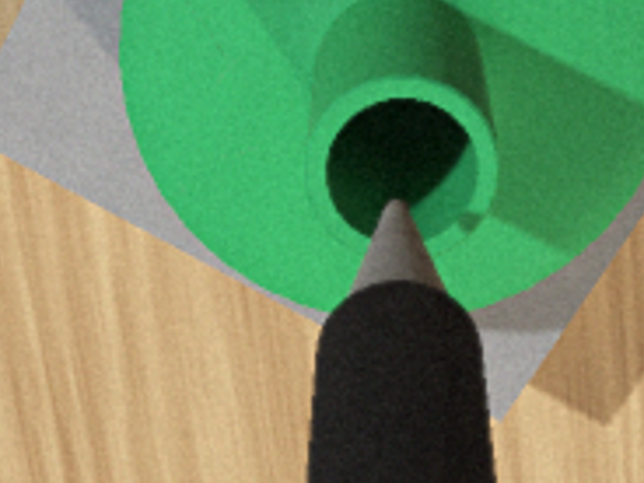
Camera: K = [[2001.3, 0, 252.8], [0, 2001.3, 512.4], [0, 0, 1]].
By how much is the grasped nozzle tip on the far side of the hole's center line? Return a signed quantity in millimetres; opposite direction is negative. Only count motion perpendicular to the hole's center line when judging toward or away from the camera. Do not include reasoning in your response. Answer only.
1.0

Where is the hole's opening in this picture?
(401, 172)

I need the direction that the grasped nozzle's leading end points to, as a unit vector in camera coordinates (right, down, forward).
[0.06, -0.47, 0.88]

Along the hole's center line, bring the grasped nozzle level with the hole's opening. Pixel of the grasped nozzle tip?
(395, 181)
